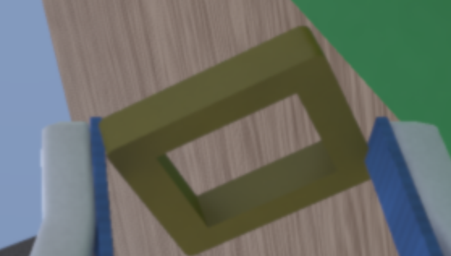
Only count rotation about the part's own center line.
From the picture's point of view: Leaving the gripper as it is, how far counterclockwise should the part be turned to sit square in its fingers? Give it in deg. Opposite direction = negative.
-28.0

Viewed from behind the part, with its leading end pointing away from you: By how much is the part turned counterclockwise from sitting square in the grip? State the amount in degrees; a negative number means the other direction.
28.0

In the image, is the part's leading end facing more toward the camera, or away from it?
away
